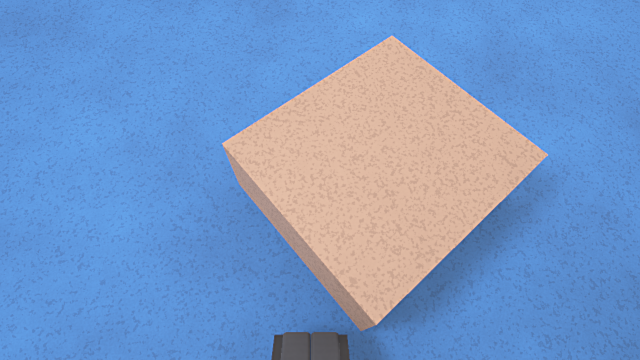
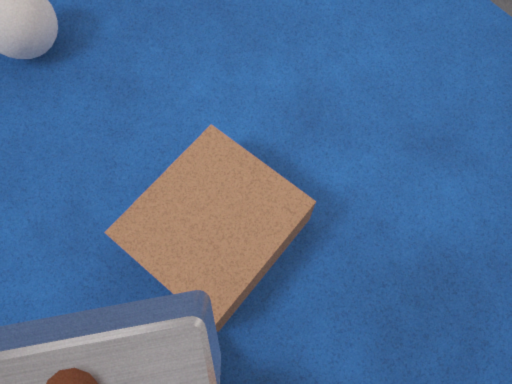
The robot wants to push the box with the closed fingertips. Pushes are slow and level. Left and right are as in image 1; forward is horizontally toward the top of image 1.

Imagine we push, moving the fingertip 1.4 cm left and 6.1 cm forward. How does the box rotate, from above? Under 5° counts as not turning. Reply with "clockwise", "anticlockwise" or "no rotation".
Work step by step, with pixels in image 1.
The push goes from (310, 345) to (282, 201).
In image 1, it goes mostly up.
The center of mass is at (377, 170). Projected to the push's height, it's at (374, 179).
The push's line passes left of the center of mass.
Pushing up, left of the center of mass, turns it clockwise.
Answer: clockwise
